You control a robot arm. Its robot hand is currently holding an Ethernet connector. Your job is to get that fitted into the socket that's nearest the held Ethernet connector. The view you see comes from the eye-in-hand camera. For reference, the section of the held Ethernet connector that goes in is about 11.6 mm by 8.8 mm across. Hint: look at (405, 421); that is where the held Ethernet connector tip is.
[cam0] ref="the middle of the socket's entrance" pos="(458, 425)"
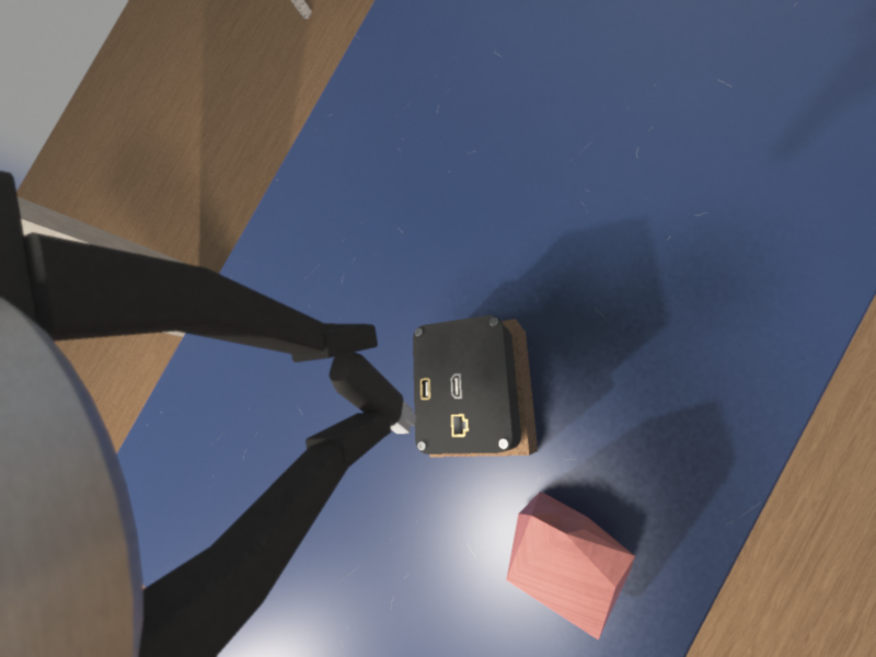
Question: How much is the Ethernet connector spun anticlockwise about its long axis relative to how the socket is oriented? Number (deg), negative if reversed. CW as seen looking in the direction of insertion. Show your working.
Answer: Across its leading end, its midline runs from (403, 433) to (406, 409)
Matched to the socket, that would run from (403, 433) to (406, 409)
So it's rolled about 0°
Answer: 0
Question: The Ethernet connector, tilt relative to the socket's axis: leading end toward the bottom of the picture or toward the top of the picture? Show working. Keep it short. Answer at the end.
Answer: Leading end at (405, 421)
50 mm back along its center line: (349, 372)
If it were straight, that would be at (341, 420)
The difference has a component of 48.2 px toward the top of the picture
At about 2.79 px/mm, that's 48.2 / 2.79 = 17.3 mm
Its rear end leans asin(17.3 / 50) = 20° that way, so its leading end points toward the bottom of the picture
Answer: Down
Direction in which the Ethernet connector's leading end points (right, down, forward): [0.35, 0.55, 0.76]
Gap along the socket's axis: 79.2 mm
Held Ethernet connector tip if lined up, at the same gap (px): (403, 425)
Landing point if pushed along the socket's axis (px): (459, 422)
